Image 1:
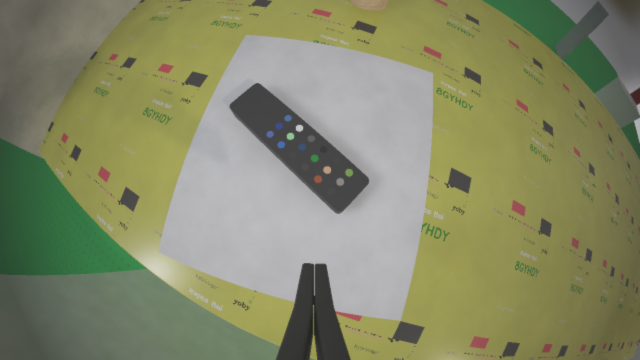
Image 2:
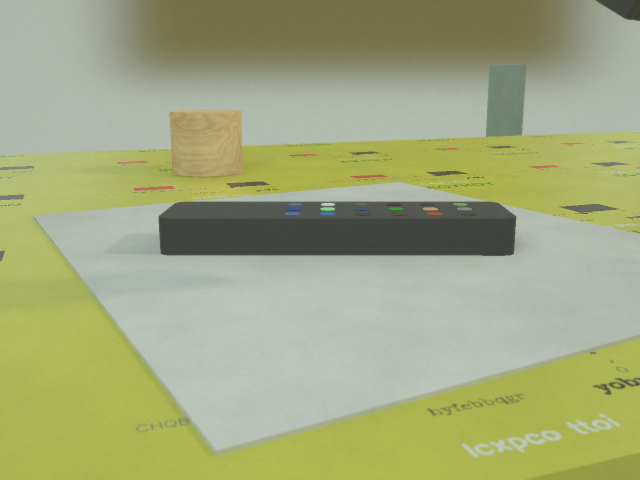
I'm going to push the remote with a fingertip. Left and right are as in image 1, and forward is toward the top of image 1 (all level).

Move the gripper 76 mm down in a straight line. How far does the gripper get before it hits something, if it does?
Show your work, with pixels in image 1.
Path of the gripper's tip: (314, 279) to (314, 264)
Height above the table: 101 mm to 25 mm
Nothing is in the way.
Answer: All the way
